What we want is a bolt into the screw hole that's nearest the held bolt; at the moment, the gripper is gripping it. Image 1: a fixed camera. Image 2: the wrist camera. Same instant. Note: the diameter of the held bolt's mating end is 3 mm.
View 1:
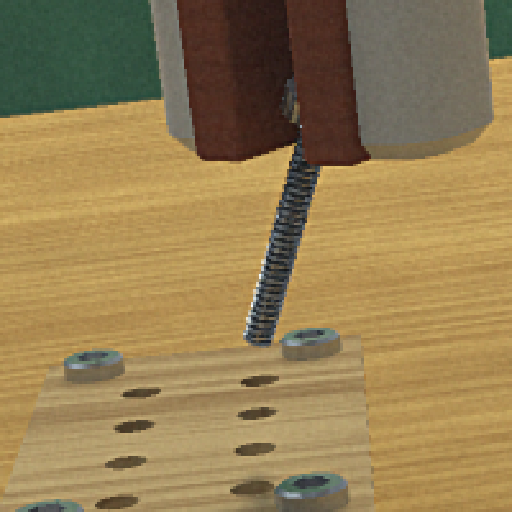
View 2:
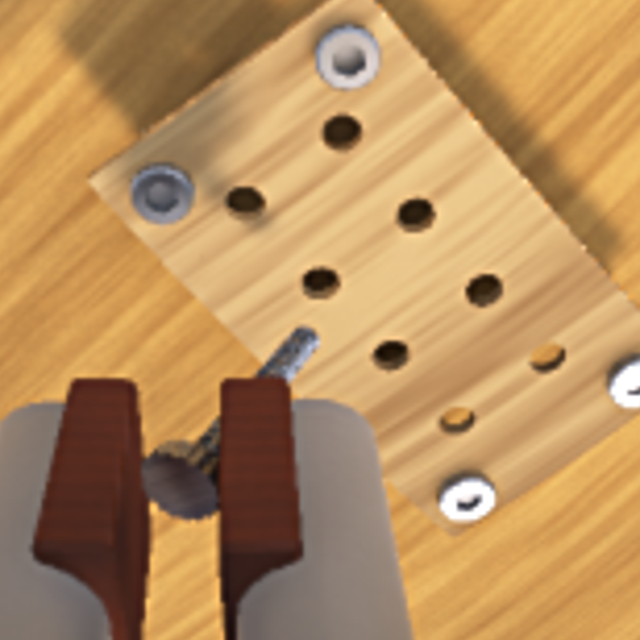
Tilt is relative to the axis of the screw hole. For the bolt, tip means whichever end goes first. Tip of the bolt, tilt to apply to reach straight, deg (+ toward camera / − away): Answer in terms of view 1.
17°
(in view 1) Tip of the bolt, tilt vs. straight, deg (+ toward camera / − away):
-17°
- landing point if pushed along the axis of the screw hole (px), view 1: (271, 451)
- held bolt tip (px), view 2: (306, 337)
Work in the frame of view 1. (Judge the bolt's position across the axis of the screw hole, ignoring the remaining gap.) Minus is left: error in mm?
2 mm
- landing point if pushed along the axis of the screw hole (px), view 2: (300, 284)
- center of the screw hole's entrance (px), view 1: (255, 449)
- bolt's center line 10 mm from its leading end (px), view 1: (282, 250)
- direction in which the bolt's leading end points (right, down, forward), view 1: [-0.30, 0.78, 0.55]
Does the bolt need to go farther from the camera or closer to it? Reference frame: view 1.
Farther from the camera, by 1 mm.
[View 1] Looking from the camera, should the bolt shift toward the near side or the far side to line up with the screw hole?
Far side
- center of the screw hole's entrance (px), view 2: (320, 283)
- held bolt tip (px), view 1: (257, 340)
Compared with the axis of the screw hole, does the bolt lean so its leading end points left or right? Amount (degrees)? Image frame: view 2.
26 degrees right
